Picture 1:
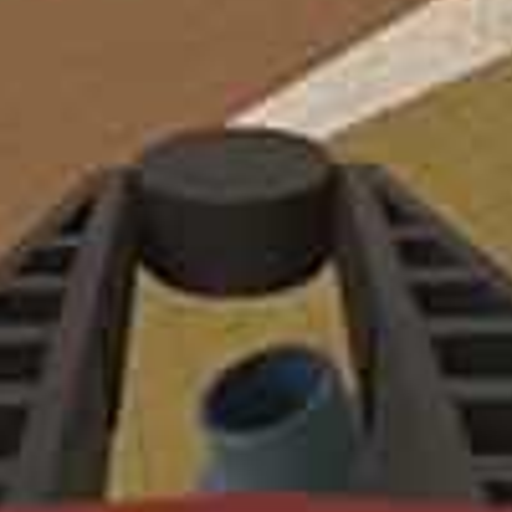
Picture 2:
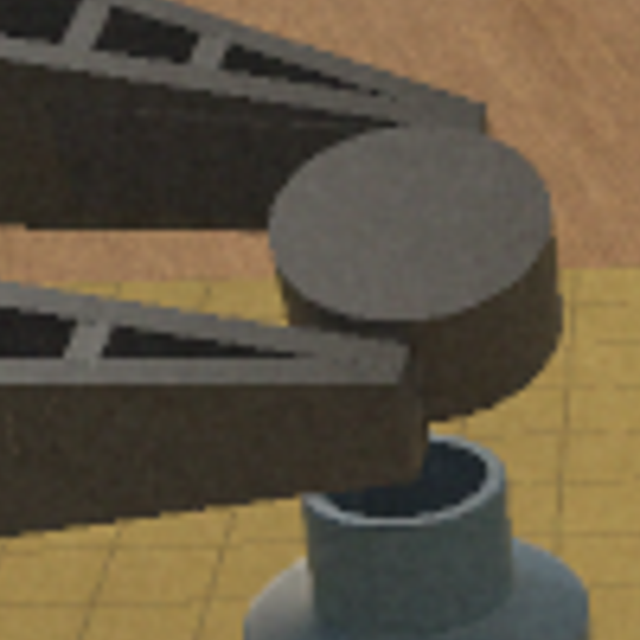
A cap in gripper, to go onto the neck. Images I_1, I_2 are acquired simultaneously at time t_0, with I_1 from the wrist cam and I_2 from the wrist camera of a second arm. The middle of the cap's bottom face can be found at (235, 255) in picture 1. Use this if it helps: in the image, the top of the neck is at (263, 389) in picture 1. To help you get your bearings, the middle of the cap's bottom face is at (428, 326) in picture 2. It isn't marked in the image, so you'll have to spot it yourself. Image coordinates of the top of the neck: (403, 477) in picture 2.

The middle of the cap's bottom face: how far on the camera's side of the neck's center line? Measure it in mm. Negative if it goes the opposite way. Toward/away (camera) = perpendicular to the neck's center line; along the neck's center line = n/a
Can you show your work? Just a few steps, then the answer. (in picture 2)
Picture 2: leading end at (428, 326), neck at (403, 477)
Picture 1: leading end at (235, 255), neck at (263, 389)
Let g be the gap along the axis, d the offset away from picture 2's camera, and s the offset to the right in picture 2
s ≈ 3.3 mm
In picture 2 it looks 12.0 mm out along the axis: 0.89 g + 0.46 d = 12.0
In picture 1 it looks 3.7 mm across the axis (right is positive): -1.0 d - 0.09 s = 3.7
Solving: g = 15.5 mm, d = -4.0 mm
Answer: 4.0

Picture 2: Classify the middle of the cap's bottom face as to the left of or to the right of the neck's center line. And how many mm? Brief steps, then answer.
Leading end at (428, 326), neck at (403, 477)
Gap along the axis ≈ 15.6 mm
Pushed straight on, it lands at (444, 496)
Its miss has a component of 39.8 px to the right
Scale that way ≈ 11.93 px/mm
Offset = 39.8 / 11.93 = 3.3 mm
Answer: Right, 3.3 mm

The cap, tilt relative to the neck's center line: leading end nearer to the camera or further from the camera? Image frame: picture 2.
Further
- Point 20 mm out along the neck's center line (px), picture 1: (197, 251)
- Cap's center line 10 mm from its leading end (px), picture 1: (233, 174)
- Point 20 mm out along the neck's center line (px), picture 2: (380, 259)
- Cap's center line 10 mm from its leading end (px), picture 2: (413, 235)
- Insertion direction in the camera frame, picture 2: [0.02, 0.85, 0.52]
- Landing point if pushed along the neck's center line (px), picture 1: (284, 360)
